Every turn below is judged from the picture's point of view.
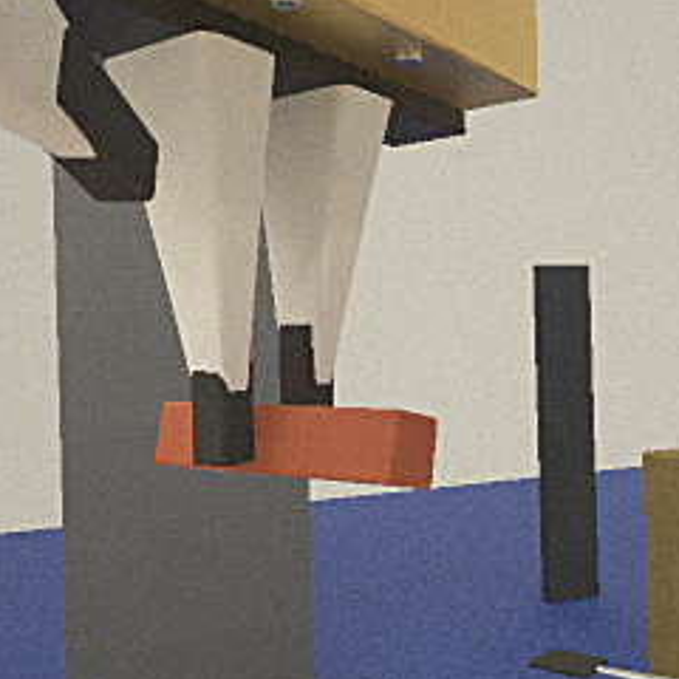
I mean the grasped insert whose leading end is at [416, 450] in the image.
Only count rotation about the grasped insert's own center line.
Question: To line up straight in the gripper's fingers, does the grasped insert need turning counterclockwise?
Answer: yes
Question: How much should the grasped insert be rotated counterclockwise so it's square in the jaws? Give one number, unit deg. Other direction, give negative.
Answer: 12
